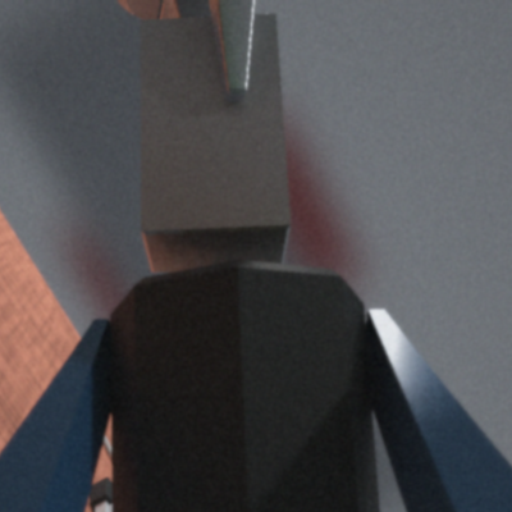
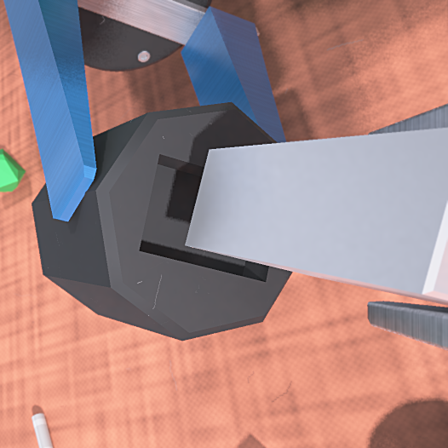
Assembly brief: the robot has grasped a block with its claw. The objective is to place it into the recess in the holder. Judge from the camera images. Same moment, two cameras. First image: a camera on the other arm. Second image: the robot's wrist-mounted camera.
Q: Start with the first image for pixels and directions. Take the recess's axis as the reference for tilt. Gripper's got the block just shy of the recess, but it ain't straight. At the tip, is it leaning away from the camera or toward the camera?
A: Toward
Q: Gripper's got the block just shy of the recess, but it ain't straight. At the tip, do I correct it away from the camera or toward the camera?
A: Away
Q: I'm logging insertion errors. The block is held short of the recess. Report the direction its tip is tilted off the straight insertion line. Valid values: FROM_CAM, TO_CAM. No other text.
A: TO_CAM
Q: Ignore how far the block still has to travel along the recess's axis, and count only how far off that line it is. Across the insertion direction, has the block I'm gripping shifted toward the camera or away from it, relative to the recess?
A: It has shifted toward the camera.
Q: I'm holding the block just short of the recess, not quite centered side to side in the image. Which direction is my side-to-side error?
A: Leftward.
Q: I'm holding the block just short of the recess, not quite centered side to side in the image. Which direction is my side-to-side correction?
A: Rightward.
